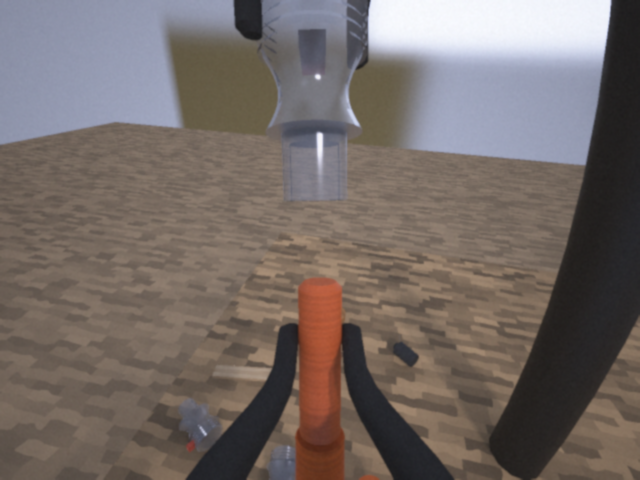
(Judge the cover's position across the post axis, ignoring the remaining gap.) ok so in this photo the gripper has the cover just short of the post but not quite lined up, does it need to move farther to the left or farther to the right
farther to the right
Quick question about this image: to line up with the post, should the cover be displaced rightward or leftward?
It should be displaced rightward.
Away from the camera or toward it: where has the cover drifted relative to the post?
Away from it
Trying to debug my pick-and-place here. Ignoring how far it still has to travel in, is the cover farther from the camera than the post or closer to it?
Farther
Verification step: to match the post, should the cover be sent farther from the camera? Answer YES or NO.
NO
